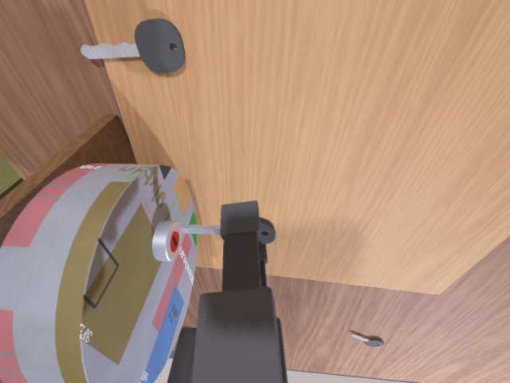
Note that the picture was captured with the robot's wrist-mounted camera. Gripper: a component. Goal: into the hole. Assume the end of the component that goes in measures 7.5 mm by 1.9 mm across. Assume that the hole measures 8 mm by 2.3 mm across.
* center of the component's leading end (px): (174, 228)
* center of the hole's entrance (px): (174, 240)
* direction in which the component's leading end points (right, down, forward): [-0.97, 0.01, 0.26]
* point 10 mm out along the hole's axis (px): (190, 241)
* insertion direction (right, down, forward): [-0.99, -0.03, 0.10]
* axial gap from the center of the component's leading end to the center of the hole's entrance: 1.8 mm
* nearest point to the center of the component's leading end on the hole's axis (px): (177, 241)
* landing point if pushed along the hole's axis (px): (171, 228)
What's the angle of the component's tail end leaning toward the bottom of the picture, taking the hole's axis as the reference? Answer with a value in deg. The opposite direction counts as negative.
-0.9
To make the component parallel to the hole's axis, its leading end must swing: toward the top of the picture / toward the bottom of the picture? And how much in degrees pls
up, 0.9°
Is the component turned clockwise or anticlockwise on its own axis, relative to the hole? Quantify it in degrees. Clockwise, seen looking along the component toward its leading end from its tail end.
Hard to tell from this view: somewhere between 11.0° clockwise and 25.0° anticlockwise. I'd look again from closer, or from another side.
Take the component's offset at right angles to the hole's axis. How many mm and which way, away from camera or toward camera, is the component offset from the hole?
7.5 mm toward the camera.
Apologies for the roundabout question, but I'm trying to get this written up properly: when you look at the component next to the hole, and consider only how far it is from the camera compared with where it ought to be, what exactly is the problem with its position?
It's too close to the camera
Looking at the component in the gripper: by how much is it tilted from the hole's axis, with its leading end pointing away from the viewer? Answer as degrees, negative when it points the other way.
+9.4
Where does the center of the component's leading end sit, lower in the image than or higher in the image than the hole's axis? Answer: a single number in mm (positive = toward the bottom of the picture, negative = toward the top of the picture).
-7.2
